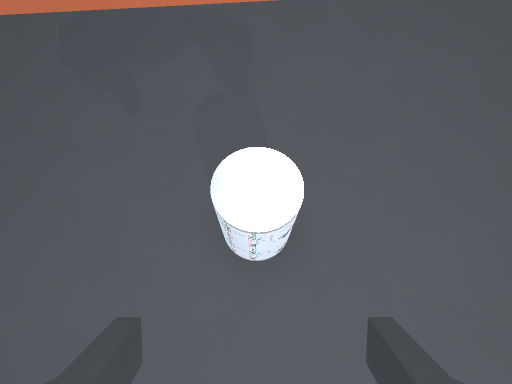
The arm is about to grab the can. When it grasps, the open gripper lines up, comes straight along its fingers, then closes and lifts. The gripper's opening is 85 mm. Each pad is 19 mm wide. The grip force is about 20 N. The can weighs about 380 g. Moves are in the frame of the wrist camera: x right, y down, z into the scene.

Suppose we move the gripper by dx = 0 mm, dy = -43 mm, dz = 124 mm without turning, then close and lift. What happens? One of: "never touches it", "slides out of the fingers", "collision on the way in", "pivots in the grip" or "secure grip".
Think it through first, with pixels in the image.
Open fingertips: (201, 208) and (309, 208)
Their height above the table: 102 mm
Way in: clear.
The fingers overlap it by 15 mm from their tips.
Width at the pads: 71 mm
Once gripped, the pads press on it about 15° from head-on.
Weight: about 380 g
Center of mass: (256, 211)
The pads can hold that.
Answer: secure grip

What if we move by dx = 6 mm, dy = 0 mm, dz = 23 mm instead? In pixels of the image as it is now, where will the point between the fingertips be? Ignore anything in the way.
(267, 315)

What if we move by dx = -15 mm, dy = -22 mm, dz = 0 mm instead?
(214, 283)

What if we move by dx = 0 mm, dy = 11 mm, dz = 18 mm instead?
(254, 346)

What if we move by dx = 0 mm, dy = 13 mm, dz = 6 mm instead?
(254, 366)
